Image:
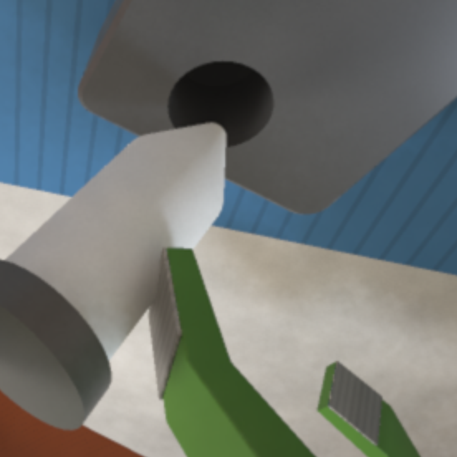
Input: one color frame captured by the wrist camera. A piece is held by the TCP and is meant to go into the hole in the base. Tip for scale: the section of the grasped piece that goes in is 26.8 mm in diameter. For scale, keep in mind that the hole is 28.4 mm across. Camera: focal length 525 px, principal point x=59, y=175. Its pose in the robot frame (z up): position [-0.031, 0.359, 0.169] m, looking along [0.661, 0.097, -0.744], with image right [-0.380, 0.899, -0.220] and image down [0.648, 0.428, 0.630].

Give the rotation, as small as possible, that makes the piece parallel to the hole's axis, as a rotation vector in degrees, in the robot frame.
[-22, -11, 0]
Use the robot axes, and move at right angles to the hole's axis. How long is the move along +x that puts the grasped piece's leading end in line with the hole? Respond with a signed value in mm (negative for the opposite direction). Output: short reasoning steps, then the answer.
Move right ≈ 1.4 mm, along [-0.56, 0.83, 0.00]
Move to the far side ≈ -1.5 mm, along [0.83, 0.56, 0.00]
x: 1.4 × -0.56 + -1.5 × 0.83 = -2.0 mm
Answer: -2.0
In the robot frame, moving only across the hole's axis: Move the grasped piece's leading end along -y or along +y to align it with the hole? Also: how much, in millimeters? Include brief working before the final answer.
Move right ≈ 1.4 mm, along [-0.56, 0.83, 0.00]
Move to the far side ≈ -1.5 mm, along [0.83, 0.56, 0.00]
y: 1.4 × 0.83 + -1.5 × 0.56 = 0.3 mm
Answer: 0.3 mm +y
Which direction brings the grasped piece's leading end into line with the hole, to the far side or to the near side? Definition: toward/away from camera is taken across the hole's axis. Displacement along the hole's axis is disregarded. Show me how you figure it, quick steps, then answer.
Tip at x=213, y=134, hole at x=219, y=107
Gap along the axis ≈ 11.0 mm
Pushed straight in, it lands at x=213, y=111
Its miss has a component of 4.5 px to the far side
Scale that way ≈ 3.04 px/mm
Offset = 4.5 / 3.04 = 1.5 mm
Answer: near side
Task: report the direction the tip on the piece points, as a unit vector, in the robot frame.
[-0.19, 0.38, -0.91]
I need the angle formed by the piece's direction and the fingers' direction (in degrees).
36
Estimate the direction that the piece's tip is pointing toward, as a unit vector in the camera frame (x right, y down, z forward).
[0.61, -0.53, 0.59]
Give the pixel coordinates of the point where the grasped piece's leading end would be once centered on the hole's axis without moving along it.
x=219, y=129
